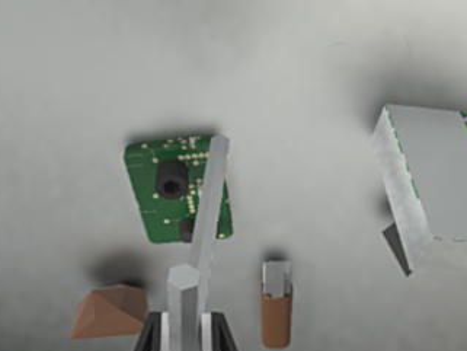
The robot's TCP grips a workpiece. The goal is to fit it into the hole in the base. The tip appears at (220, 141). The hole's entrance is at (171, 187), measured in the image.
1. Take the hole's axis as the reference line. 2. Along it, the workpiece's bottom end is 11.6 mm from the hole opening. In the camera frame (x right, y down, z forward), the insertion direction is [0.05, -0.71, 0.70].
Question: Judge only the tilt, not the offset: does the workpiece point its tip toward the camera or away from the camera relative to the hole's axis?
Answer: away
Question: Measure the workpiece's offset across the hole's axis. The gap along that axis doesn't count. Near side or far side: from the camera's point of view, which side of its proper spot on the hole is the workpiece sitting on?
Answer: Near side
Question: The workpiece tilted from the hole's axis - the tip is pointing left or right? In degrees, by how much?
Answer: right, 6°
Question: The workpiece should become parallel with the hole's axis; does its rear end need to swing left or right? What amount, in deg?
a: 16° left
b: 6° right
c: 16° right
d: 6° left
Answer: b
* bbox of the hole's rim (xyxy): [162, 180, 180, 194]
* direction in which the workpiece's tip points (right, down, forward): [0.16, -0.68, 0.72]
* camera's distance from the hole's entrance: 21.3 cm
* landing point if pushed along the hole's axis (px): (220, 119)
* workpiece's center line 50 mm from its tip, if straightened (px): (221, 265)
